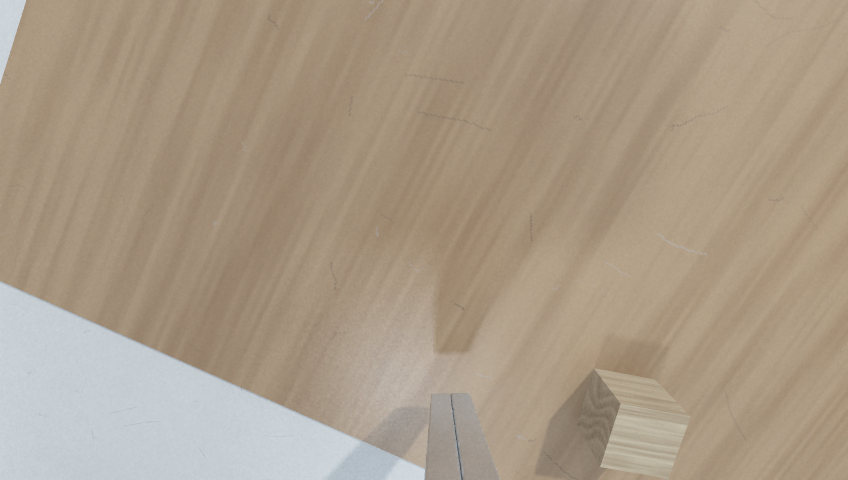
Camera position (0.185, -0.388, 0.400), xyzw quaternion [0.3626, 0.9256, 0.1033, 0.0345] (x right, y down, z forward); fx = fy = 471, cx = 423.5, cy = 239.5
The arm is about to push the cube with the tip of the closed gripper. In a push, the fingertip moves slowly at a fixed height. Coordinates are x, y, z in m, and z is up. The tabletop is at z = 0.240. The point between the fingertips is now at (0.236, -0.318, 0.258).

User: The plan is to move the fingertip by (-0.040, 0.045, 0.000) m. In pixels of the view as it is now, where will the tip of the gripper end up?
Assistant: (627, 413)

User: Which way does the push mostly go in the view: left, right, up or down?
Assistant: right

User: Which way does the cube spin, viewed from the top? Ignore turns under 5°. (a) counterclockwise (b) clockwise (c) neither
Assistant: b

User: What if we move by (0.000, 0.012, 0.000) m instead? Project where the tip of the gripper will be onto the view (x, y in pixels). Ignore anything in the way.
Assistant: (473, 422)

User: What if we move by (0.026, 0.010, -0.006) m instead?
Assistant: (412, 453)

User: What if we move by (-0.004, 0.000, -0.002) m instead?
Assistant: (459, 387)
